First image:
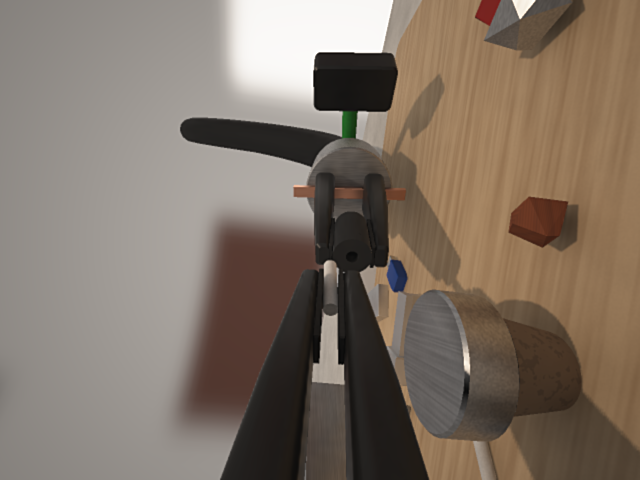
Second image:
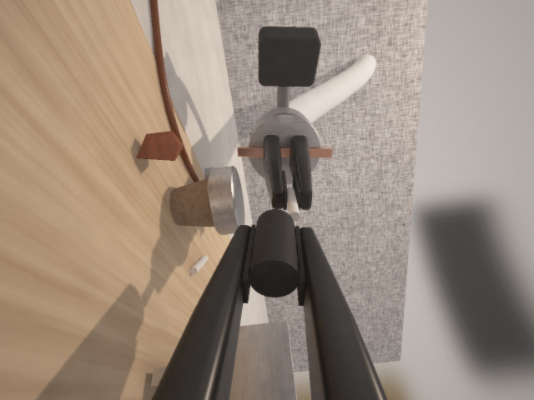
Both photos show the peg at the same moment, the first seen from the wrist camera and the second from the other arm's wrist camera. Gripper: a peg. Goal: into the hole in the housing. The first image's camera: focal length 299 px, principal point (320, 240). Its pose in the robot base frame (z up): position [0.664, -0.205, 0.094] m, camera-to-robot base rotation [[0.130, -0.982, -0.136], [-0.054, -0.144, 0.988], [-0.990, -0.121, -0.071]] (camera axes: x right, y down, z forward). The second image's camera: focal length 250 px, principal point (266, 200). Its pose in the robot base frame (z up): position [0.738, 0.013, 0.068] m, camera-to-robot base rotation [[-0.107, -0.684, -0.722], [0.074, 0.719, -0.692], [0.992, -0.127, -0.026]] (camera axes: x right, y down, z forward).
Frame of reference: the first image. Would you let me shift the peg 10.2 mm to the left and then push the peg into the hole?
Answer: No. That move goes the wrong way. Tilt the peg's rear end 3° to the left, pivoting on its leading end. Shift the peg 10.2 mm to the right. Then guide it straight in.
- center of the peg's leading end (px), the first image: (330, 265)
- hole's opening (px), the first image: (352, 256)
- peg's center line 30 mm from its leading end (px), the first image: (330, 308)
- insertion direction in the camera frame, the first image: [0.07, -0.44, 0.89]
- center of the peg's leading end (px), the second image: (294, 216)
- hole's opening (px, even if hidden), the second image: (275, 225)
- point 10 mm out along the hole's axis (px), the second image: (275, 215)
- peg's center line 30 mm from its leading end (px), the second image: (290, 191)
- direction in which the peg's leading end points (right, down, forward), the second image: [0.00, 0.47, -0.88]
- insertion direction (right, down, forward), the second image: [-0.05, 0.47, -0.88]
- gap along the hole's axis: 9.0 mm
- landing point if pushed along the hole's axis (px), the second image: (295, 226)
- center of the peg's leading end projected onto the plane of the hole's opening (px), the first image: (330, 255)
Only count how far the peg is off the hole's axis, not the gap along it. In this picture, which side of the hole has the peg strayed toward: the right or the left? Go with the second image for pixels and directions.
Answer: It has strayed toward the right.
